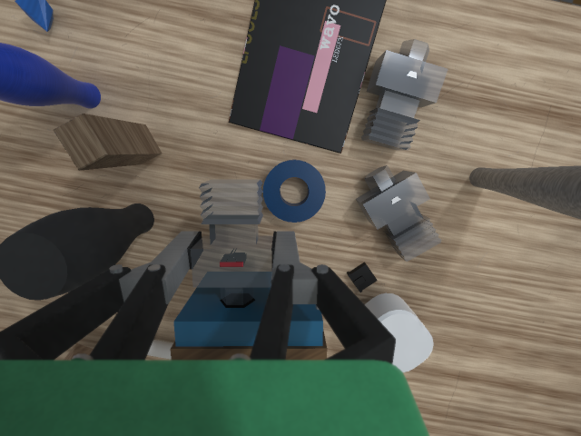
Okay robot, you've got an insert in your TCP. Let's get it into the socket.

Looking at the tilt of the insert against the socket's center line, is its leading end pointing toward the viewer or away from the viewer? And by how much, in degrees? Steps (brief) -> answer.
If it were straight, the insert would be seen about 64° from end-on
It's seen about 64° from end-on
Its back end leans 64 - 64 = 0°
Answer: 0 degrees
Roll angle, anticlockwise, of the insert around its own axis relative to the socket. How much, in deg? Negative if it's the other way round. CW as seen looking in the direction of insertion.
0
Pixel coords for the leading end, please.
[237, 298]
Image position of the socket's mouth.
[237, 300]
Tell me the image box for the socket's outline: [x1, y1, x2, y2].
[220, 293, 254, 307]
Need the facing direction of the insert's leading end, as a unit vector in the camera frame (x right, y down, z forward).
[0.00, 0.98, 0.21]
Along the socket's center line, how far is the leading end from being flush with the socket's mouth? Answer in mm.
1.0 mm
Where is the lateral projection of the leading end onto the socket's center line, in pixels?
[237, 298]
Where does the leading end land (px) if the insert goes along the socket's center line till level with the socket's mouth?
[237, 300]
